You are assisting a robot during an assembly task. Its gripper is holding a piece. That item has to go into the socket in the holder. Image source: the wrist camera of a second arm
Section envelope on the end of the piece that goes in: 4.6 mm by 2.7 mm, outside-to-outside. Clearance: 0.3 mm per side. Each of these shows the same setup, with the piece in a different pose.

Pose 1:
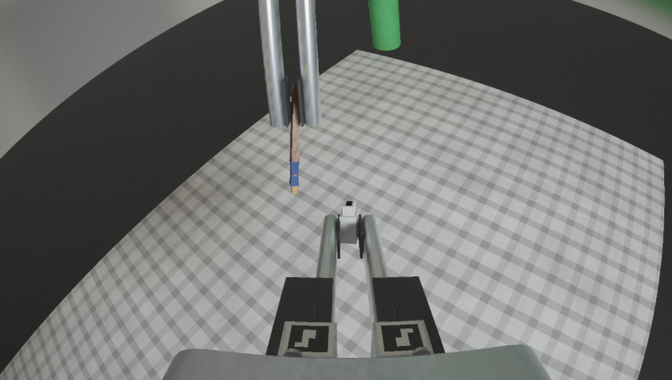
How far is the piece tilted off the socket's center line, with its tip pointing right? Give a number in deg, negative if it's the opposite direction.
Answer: -5.3
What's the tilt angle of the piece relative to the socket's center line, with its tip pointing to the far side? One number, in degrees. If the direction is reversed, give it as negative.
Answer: -12.7

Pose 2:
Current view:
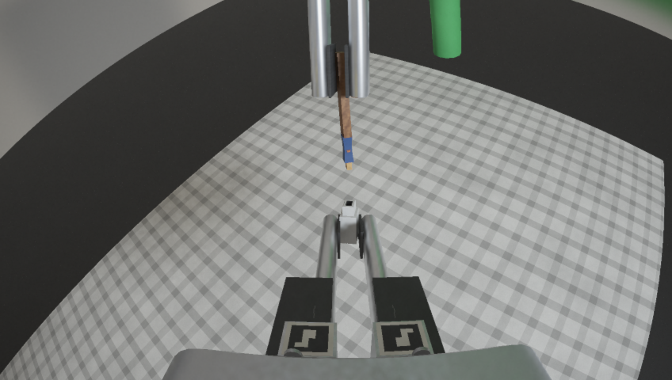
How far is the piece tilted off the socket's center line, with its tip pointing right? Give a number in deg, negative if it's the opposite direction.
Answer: 2.9
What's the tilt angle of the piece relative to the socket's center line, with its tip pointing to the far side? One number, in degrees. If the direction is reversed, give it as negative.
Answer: -1.3

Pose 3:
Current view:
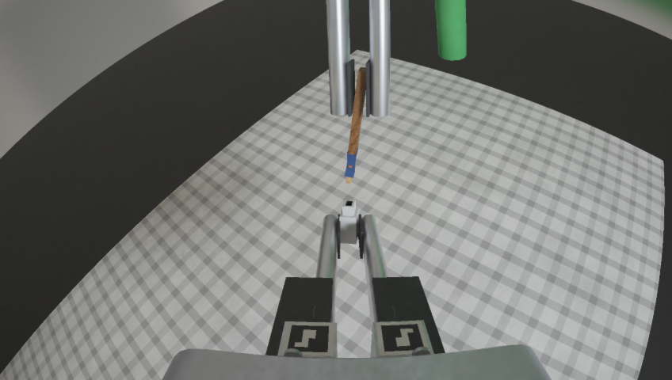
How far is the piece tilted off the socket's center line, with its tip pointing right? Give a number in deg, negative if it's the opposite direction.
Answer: -7.7
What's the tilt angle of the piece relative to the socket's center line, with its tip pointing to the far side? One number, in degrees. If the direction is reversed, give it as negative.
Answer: 5.0

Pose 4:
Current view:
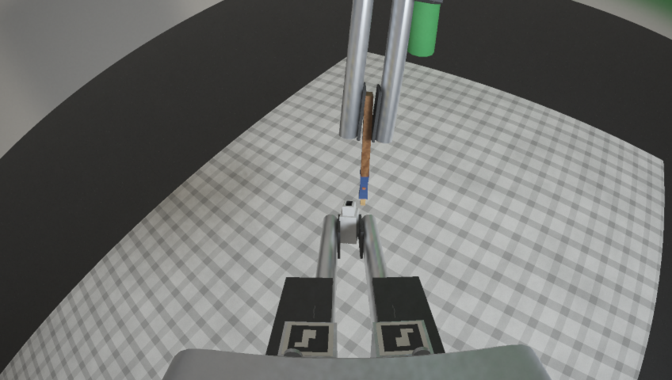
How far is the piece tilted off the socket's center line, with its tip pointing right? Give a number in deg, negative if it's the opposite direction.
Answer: -3.0
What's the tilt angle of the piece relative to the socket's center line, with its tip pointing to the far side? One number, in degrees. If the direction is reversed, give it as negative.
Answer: 0.7

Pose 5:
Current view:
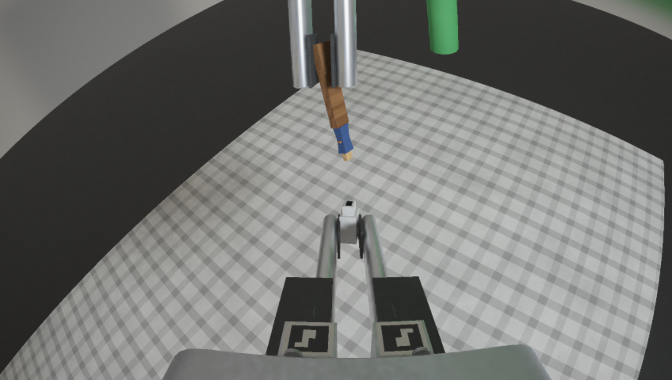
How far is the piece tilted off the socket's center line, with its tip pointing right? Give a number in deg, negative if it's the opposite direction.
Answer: 11.0
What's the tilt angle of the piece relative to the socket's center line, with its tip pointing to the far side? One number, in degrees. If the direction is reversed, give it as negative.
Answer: -1.3
